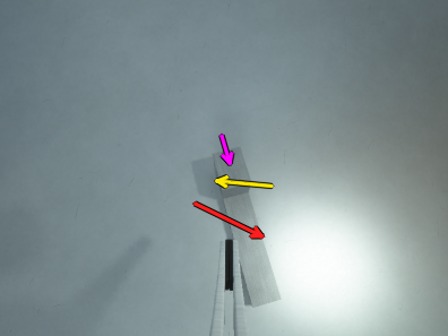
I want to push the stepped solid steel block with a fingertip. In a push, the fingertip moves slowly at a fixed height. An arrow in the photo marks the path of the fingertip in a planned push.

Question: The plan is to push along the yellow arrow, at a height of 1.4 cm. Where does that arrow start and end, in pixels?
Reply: From (271, 186) to (217, 181)

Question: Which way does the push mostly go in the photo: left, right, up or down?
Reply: left

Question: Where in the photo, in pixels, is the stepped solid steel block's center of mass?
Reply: (239, 206)

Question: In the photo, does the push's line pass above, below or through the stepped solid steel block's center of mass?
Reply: Above it

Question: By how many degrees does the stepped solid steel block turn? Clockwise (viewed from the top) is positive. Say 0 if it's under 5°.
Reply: -26
